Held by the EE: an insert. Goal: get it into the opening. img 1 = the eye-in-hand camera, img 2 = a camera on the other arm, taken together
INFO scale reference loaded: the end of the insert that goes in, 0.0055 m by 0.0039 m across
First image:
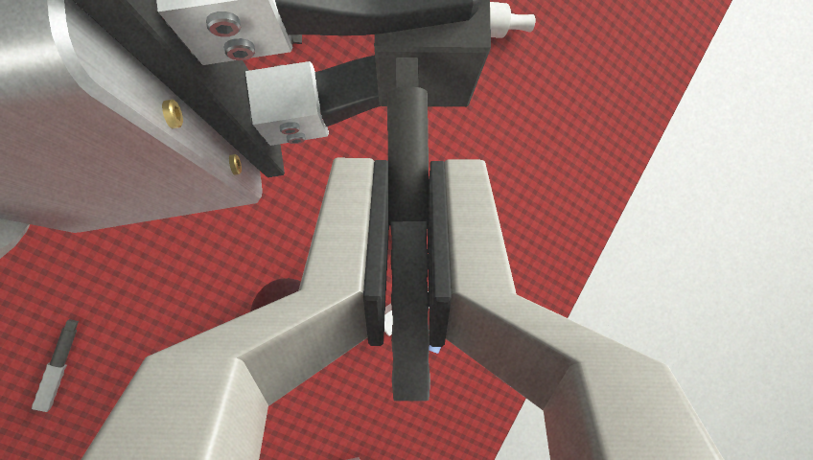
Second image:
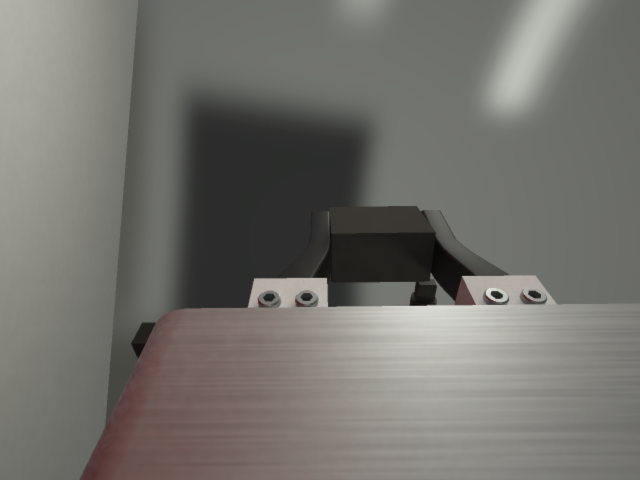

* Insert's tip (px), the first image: (406, 63)
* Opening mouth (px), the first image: (407, 66)
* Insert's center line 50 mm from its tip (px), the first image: (410, 340)
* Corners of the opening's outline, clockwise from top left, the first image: (396, 59), (420, 59), (418, 73), (396, 73)
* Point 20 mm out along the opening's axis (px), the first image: (407, 164)
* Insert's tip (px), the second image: (426, 281)
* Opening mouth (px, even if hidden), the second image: (401, 272)
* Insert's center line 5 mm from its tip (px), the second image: (424, 295)
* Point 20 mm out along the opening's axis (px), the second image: (396, 325)
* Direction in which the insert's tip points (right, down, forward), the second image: [0.02, -0.90, -0.43]
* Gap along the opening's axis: 0.3 cm
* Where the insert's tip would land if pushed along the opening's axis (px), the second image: (427, 272)
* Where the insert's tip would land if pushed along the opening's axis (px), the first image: (406, 47)

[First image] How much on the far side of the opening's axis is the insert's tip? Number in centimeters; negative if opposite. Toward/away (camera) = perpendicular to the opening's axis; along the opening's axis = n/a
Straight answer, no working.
-0.8

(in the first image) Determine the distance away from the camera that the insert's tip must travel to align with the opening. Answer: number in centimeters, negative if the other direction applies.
0.8

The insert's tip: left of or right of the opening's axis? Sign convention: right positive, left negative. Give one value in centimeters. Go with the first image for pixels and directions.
0.0

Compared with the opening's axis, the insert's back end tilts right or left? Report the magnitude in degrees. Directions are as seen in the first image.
Right, 1°

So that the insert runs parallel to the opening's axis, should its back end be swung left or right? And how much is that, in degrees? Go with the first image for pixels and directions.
Left, 1°

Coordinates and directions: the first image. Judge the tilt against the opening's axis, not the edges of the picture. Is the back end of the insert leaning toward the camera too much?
No

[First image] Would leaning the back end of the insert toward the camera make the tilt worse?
No
